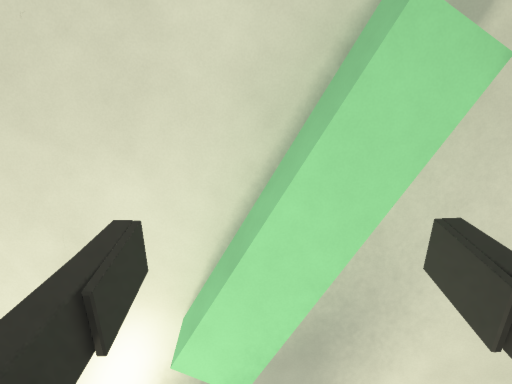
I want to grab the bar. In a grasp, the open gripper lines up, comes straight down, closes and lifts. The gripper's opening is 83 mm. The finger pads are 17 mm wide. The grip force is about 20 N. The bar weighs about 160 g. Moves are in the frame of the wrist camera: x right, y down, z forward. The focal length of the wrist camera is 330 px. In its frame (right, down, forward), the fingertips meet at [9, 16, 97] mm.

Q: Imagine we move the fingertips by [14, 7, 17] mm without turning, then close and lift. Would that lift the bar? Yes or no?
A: No

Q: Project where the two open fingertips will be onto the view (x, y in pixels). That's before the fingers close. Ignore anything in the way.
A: [202, 257] and [442, 255]

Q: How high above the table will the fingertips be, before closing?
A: 39 mm

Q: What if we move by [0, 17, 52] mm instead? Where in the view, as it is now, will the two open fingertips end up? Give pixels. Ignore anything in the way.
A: [183, 265] and [368, 263]

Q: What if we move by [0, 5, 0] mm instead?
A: [145, 264] and [427, 262]

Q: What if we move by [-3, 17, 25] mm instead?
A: [160, 282] and [385, 280]

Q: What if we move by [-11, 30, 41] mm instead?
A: [152, 302] and [351, 300]

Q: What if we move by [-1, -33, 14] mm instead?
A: [155, 140] and [402, 139]

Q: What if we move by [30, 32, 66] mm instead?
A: [250, 288] and [418, 287]

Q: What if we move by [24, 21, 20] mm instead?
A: [232, 297] and [466, 295]
